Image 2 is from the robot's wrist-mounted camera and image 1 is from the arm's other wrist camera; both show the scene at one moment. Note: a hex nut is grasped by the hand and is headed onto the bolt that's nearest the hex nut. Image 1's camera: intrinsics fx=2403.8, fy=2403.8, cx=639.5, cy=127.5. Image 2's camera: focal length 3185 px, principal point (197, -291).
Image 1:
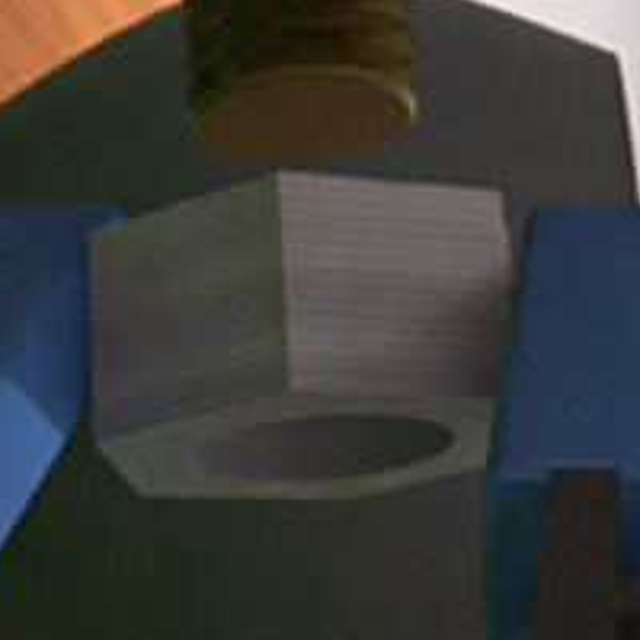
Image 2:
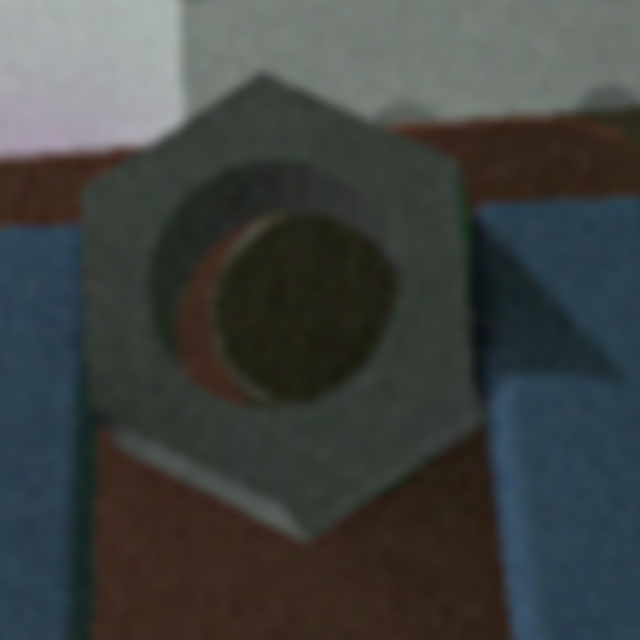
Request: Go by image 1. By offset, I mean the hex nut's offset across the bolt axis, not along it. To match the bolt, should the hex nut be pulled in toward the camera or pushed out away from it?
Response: Pushed out
